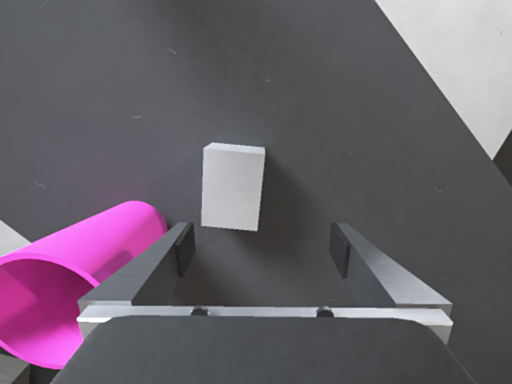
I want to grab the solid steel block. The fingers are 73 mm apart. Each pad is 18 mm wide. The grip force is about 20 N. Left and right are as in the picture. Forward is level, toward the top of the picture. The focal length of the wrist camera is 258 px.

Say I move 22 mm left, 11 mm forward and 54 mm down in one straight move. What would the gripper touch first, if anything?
Nothing

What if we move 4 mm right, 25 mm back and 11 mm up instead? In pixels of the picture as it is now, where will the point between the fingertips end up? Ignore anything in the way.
[268, 290]

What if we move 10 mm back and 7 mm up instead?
[261, 260]

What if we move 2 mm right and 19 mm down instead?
[265, 222]

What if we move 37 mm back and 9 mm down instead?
[261, 284]
